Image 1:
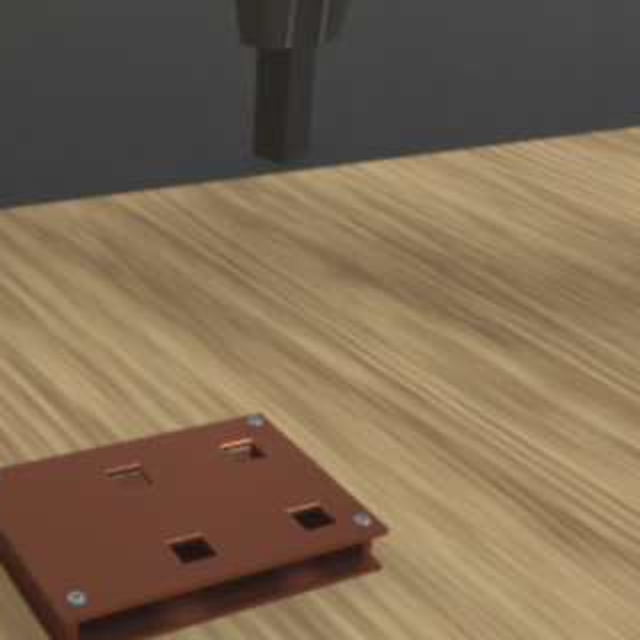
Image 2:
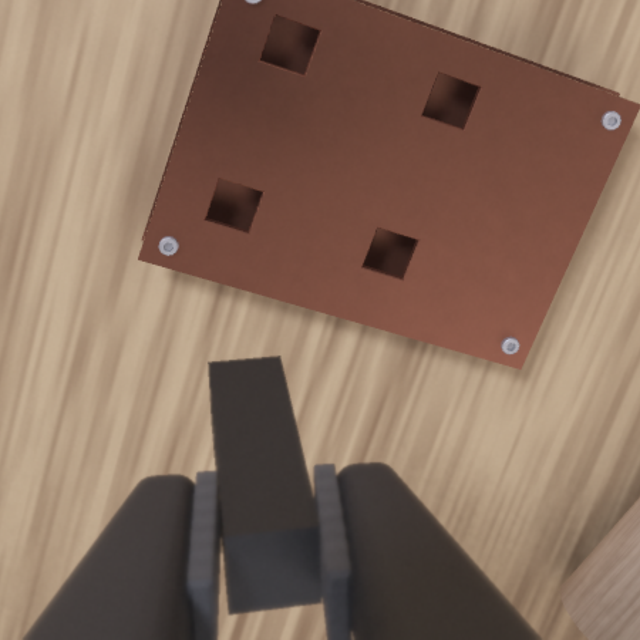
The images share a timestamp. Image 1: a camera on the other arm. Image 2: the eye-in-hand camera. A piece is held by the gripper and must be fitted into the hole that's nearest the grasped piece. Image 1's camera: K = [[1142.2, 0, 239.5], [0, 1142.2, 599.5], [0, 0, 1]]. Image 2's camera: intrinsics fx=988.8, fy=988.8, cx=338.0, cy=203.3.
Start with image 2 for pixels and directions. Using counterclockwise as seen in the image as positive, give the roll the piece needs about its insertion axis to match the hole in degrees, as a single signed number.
-21
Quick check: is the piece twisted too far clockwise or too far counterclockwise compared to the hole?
counterclockwise
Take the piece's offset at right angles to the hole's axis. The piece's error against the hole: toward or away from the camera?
Toward
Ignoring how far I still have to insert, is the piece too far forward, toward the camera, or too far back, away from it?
It's too far forward.
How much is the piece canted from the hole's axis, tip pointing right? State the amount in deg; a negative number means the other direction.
-3
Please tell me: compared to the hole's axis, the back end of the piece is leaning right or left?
right
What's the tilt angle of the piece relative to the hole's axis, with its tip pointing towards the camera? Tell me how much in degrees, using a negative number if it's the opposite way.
+1
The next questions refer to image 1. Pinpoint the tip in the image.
(280, 155)
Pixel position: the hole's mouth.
(244, 451)
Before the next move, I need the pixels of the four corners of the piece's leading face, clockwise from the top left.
(252, 155), (277, 145), (308, 155), (284, 164)
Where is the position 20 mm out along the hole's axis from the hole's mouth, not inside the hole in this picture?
(250, 391)
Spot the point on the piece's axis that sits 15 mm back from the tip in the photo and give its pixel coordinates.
(284, 92)
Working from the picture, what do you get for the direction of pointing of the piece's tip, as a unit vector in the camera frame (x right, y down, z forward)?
[-0.03, 0.77, 0.64]
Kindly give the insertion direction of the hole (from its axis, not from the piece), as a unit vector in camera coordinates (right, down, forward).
[-0.08, 0.78, 0.62]
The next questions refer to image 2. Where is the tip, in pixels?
(245, 390)
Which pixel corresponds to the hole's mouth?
(234, 206)
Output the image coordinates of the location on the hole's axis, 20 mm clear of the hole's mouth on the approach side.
(236, 237)
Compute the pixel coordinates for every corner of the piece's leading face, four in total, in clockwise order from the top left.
(207, 361), (280, 355), (282, 418), (211, 425)
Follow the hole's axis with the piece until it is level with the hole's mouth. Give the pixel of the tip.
(233, 197)
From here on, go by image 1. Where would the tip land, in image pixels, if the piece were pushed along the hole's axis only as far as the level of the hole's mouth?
(250, 453)
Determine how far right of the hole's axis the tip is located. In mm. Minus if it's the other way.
+1.8
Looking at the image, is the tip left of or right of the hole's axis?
right
